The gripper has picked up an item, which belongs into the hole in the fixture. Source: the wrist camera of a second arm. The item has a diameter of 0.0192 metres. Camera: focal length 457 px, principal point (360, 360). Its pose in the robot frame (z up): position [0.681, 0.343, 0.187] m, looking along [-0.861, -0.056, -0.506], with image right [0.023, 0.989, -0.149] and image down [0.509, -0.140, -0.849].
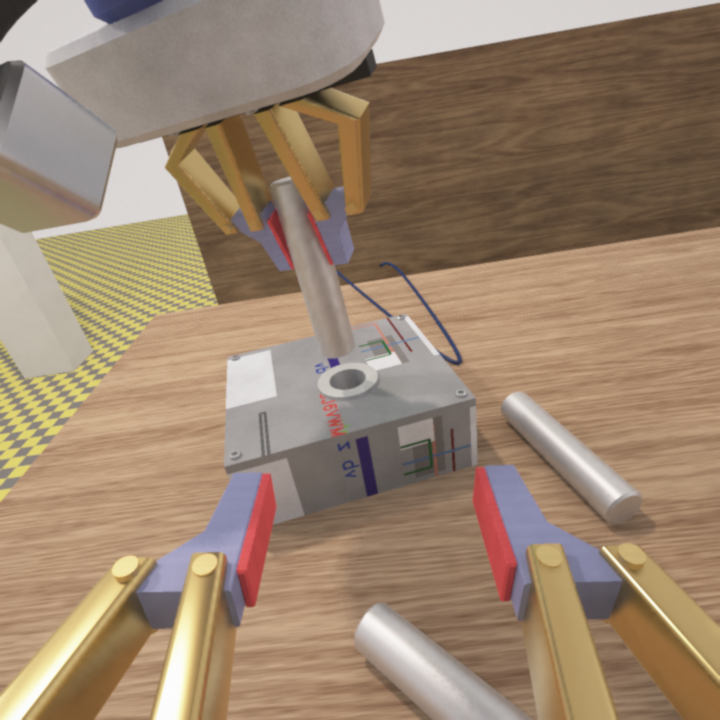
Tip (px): (338, 350)
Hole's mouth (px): (347, 379)
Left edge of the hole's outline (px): (329, 382)
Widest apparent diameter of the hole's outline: 37 px
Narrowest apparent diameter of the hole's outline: 20 px
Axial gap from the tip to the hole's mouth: 22 mm
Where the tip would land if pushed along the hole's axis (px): (345, 384)
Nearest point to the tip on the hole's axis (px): (341, 345)
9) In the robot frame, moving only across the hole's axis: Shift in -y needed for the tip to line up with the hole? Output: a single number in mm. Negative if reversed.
-1
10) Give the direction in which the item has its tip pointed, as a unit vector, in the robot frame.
[0.04, 0.07, -1.00]
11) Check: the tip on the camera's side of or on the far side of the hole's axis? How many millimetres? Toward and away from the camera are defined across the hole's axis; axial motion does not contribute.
Camera's side, 5 mm
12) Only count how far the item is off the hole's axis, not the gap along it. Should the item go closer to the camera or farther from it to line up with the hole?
Farther
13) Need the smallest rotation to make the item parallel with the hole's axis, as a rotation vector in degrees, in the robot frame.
[-4, 2, 0]
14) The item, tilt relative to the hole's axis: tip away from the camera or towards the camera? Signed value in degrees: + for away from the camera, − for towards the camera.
-3
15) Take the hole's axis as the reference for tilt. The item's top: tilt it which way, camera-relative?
Toward the camera.
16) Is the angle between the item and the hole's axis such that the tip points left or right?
Right
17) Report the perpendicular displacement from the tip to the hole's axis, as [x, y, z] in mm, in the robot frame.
[-4.9, 1.2, 0.0]
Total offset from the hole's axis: 5 mm
